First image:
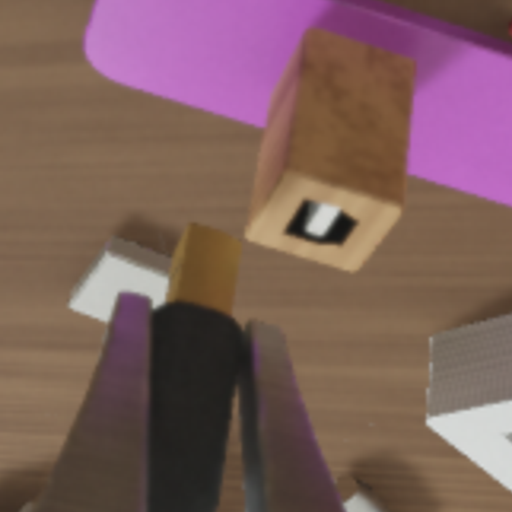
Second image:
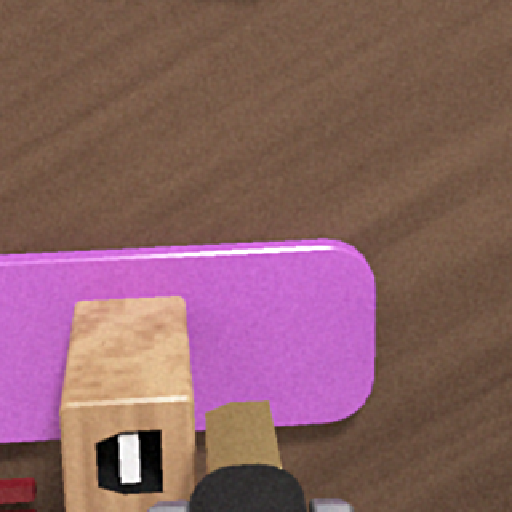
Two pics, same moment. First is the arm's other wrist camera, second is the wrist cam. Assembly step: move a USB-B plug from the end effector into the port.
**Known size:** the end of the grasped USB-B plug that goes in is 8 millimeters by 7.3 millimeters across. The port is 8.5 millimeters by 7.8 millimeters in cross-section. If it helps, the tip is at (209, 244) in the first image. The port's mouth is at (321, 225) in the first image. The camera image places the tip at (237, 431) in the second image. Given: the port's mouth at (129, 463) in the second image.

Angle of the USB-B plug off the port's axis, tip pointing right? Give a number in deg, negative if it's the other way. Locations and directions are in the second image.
+1
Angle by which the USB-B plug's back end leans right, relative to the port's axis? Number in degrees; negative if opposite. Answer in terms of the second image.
-1
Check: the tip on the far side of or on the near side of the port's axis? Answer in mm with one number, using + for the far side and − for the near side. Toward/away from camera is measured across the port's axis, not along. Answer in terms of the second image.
-6
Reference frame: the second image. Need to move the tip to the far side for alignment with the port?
Yes
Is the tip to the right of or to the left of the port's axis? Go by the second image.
Right
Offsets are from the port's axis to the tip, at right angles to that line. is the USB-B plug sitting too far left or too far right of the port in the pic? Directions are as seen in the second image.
too far right
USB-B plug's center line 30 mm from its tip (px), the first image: (171, 460)
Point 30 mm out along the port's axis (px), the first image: (293, 440)
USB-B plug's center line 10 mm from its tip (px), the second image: (244, 491)
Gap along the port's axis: 4 mm
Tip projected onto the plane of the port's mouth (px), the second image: (234, 411)
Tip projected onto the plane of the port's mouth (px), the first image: (213, 221)
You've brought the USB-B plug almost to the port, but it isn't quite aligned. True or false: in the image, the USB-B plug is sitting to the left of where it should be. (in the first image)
True
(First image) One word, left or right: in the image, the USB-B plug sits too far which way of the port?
left
